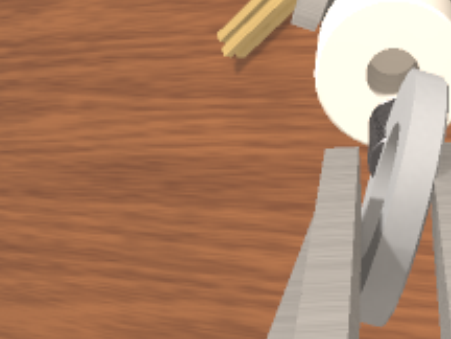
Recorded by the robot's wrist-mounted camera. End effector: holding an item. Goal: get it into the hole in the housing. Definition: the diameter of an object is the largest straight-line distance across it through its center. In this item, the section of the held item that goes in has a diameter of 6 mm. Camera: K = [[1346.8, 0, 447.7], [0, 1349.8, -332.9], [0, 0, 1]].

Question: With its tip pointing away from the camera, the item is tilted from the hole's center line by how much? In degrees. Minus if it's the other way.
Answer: +4
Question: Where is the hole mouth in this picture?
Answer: [393, 74]
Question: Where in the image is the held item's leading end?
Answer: [394, 123]
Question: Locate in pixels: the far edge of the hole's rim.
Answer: [393, 100]
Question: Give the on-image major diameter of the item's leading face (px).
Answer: 50 px
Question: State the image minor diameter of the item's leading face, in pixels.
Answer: 49 px
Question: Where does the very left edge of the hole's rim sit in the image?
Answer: [366, 75]
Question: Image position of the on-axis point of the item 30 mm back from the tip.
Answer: [398, 237]
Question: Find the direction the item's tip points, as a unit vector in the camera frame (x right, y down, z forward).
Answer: [-0.05, -0.02, 1.00]
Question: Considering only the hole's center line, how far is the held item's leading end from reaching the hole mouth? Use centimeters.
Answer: 1.49 cm
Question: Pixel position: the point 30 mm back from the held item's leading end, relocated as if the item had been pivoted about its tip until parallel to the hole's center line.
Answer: [397, 259]
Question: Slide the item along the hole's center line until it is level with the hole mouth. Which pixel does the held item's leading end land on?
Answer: [393, 73]
